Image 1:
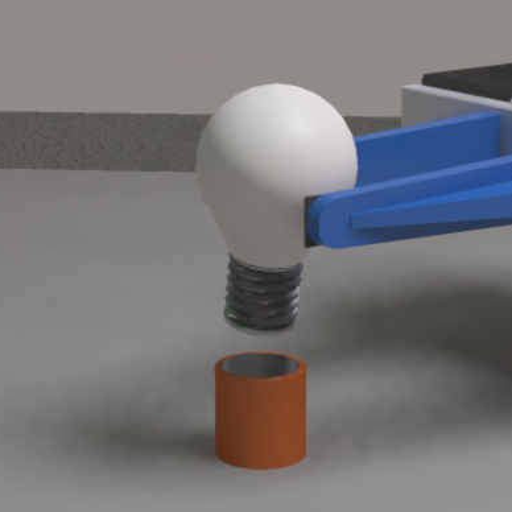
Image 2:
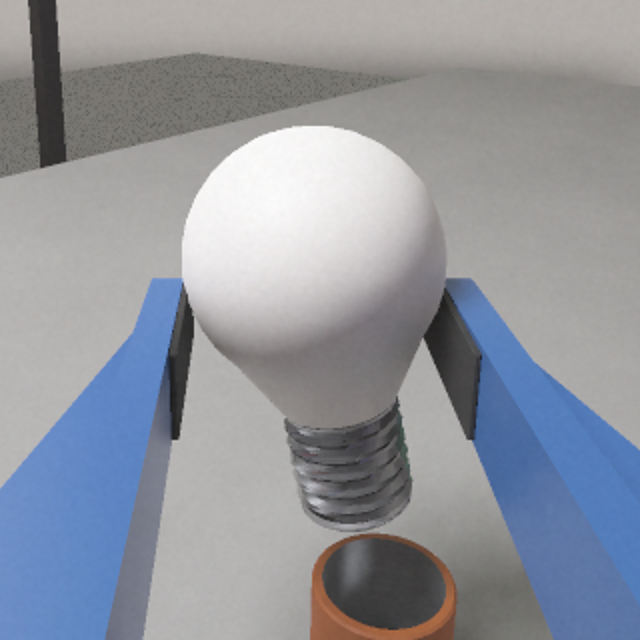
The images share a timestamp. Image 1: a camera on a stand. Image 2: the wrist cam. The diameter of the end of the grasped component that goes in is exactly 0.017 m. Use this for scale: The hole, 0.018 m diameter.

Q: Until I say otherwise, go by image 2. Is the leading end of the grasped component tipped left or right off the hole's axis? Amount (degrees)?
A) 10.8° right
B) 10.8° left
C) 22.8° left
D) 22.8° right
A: A

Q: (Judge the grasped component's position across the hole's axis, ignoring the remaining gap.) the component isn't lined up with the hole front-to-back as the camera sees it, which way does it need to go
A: forward, toward the camera
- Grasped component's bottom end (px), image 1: (259, 320)
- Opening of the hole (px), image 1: (260, 365)
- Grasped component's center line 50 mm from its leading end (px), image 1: (282, 113)
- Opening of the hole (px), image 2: (383, 580)
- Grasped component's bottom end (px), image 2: (356, 495)
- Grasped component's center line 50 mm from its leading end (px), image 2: (297, 171)
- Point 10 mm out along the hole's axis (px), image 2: (386, 523)
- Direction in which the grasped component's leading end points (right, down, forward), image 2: [0.19, 0.95, 0.26]
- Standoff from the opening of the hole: 1.23 cm
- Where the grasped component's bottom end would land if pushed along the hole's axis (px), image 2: (353, 565)
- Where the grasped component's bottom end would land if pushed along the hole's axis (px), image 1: (259, 372)

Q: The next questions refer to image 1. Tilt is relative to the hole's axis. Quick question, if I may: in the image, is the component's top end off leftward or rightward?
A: It is off 5.7° rightward.

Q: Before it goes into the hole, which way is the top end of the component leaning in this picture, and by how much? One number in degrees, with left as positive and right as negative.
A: -5.7°
